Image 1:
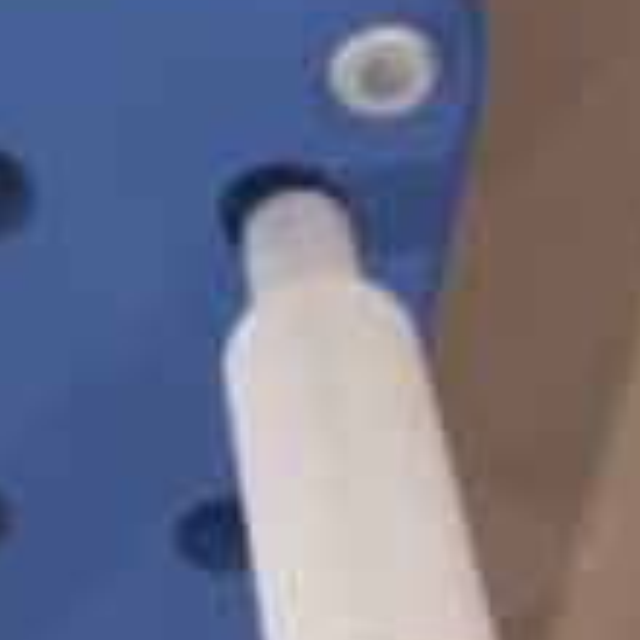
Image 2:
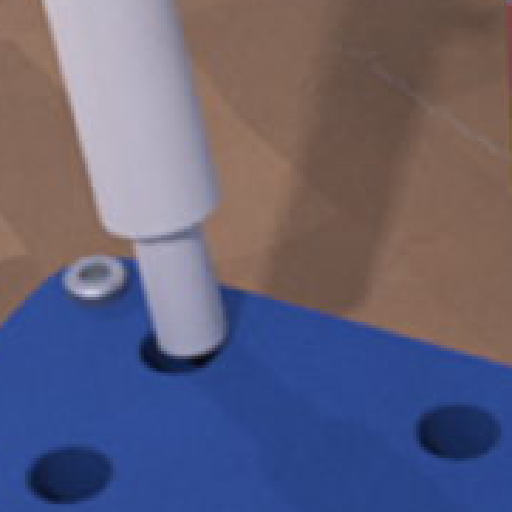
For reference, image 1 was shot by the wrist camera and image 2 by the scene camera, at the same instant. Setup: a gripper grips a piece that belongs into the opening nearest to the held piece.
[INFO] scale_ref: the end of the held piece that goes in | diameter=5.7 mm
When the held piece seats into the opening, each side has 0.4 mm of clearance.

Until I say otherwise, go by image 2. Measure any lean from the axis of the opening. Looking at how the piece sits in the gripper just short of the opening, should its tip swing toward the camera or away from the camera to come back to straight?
Its tip should swing 7.7° away from the camera.
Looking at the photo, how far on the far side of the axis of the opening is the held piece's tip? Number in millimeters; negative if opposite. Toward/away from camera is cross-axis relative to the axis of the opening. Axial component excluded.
0
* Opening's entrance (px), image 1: [282, 214]
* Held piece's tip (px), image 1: [296, 235]
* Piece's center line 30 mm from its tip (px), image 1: [363, 567]
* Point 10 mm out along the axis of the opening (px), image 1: [288, 337]
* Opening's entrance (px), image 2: [179, 346]
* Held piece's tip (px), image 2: [193, 337]
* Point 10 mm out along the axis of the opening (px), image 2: [167, 249]
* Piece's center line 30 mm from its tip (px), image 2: [112, 10]
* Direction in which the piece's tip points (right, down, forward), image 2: [0.19, 0.89, 0.42]
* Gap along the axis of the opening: 1 mm
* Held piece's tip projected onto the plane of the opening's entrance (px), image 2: [194, 343]
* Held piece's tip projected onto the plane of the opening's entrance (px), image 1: [295, 227]
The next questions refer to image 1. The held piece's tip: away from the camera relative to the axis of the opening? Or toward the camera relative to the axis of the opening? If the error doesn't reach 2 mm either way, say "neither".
neither
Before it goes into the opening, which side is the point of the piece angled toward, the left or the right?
It's angled toward the left.
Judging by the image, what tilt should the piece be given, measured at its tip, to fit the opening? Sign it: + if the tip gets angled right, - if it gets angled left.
4.2°
